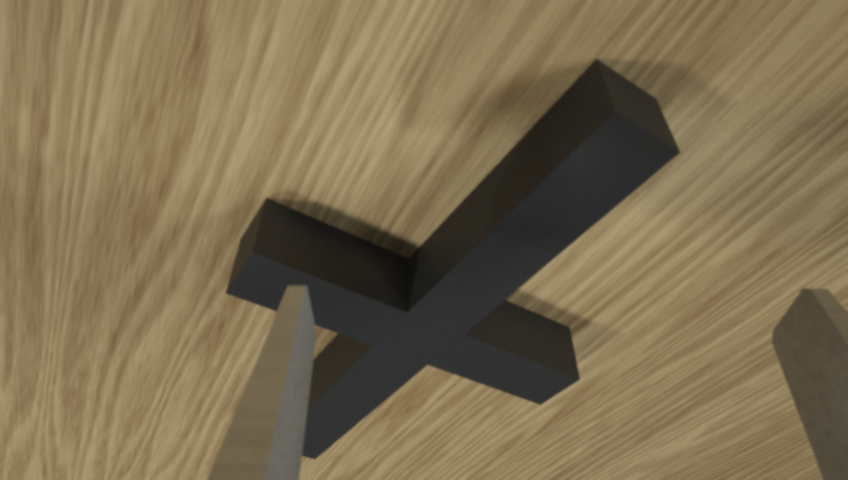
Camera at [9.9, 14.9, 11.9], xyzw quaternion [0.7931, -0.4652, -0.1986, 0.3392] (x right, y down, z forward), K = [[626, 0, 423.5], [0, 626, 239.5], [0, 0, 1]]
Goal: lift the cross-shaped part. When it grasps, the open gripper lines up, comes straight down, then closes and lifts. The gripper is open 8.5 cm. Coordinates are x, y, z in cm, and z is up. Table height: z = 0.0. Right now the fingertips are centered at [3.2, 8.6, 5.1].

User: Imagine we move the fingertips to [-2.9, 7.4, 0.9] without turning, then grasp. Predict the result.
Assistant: It's held firmly, and lifts cleanly.
